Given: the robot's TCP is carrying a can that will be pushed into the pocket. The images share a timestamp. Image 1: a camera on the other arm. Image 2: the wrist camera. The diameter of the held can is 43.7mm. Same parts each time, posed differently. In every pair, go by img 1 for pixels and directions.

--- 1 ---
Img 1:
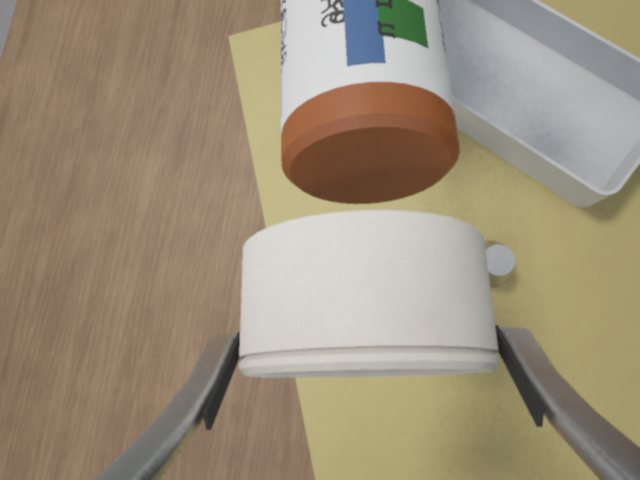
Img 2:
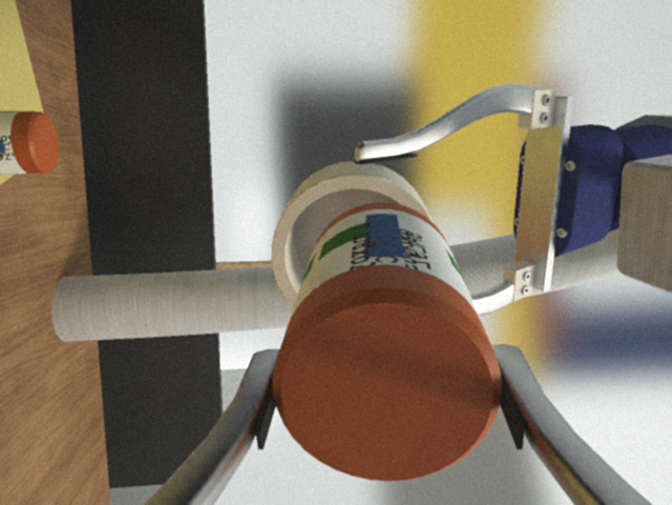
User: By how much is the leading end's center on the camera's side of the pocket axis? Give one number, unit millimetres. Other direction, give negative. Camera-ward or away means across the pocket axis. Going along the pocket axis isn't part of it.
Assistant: 8
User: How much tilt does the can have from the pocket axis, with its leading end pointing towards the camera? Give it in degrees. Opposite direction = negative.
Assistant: 2
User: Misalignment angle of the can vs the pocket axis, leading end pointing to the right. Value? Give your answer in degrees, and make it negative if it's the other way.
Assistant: 1

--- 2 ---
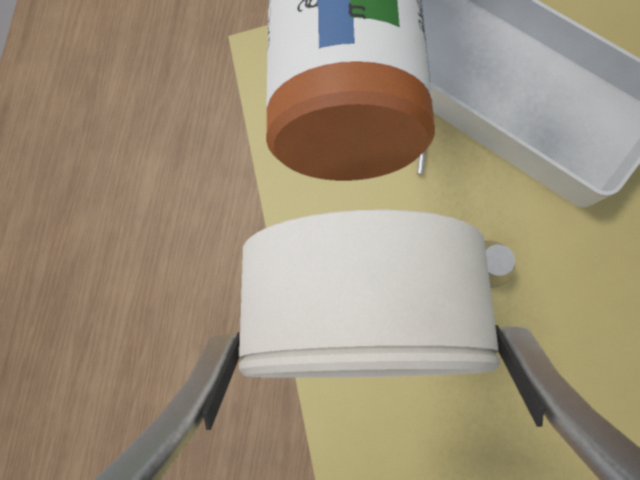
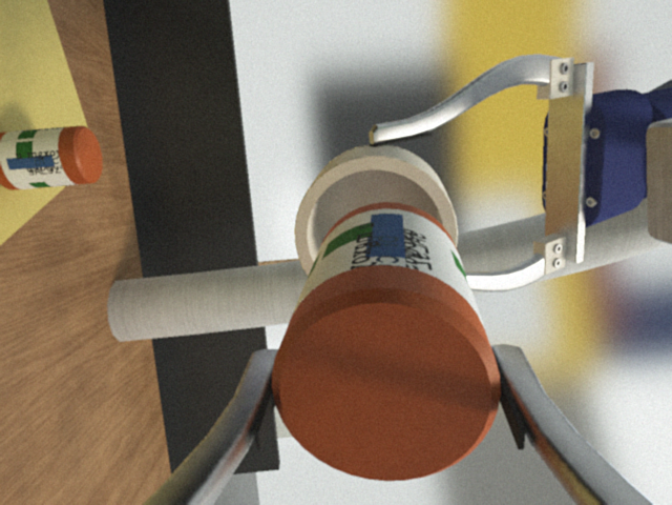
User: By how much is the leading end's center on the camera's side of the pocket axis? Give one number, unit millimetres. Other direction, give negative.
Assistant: 5
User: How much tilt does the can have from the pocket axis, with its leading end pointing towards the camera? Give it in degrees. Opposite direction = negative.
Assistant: 0
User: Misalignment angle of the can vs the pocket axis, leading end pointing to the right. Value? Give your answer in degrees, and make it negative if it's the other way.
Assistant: 0

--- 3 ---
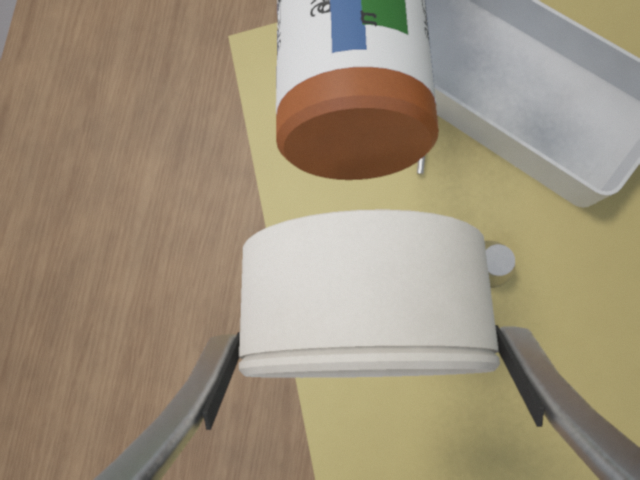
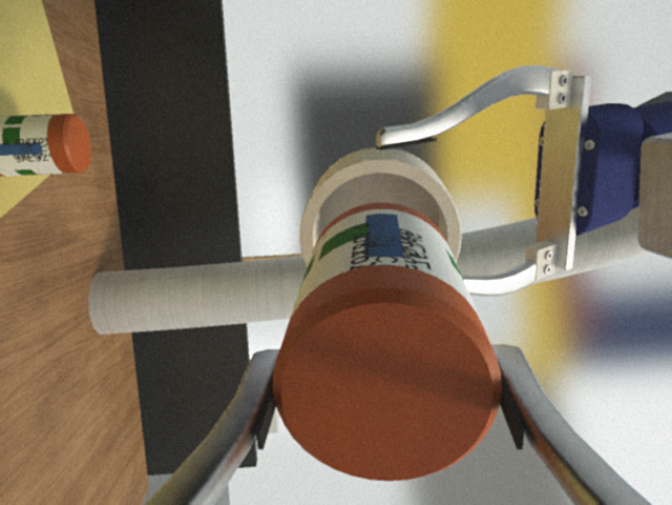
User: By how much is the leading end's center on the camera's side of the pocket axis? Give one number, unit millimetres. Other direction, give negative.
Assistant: 0
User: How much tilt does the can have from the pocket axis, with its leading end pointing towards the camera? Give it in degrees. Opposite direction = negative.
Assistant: 0
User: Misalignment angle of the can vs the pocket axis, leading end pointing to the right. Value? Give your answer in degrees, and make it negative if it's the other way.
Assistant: 0

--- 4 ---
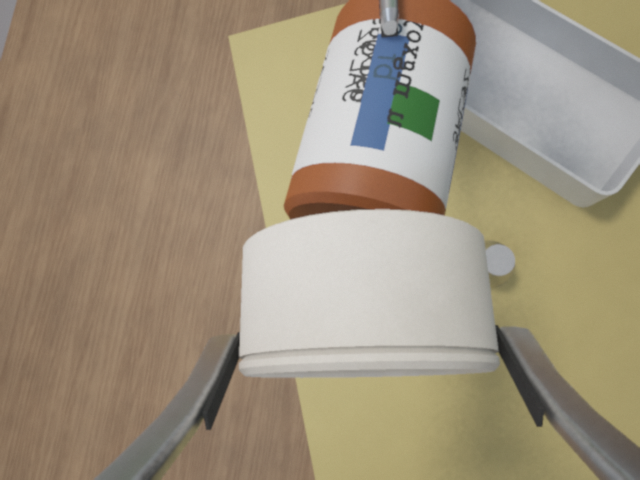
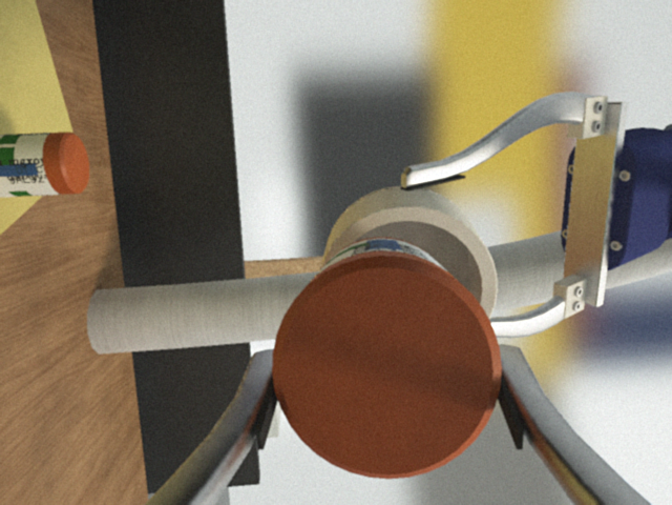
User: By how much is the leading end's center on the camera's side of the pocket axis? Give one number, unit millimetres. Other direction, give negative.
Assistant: -8
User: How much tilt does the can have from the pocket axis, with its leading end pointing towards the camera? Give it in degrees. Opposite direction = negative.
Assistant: 0
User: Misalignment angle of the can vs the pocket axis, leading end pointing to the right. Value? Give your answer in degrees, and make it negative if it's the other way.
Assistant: -15

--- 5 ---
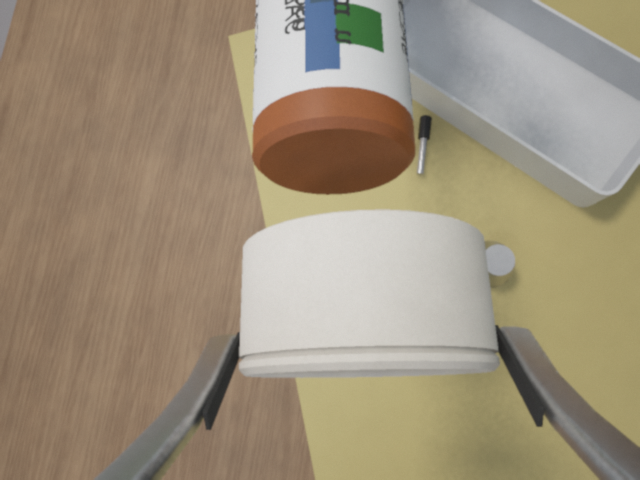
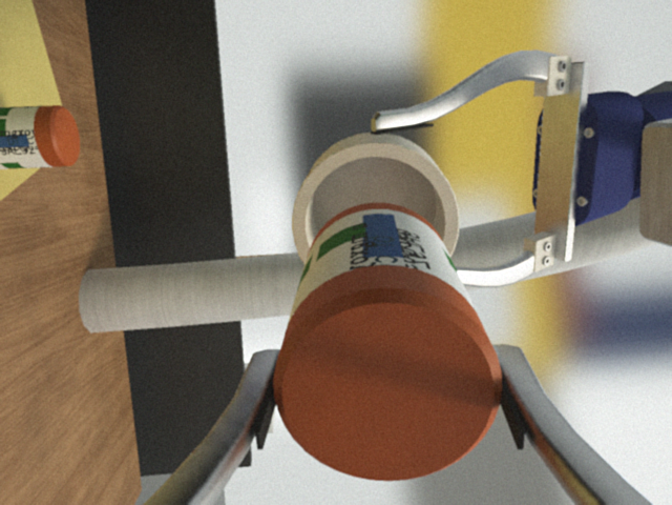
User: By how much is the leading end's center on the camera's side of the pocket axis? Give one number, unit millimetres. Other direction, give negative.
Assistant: 0
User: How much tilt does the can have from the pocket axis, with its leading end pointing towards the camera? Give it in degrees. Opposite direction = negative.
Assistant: -1
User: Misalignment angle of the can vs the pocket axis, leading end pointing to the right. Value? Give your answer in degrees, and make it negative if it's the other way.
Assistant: 0
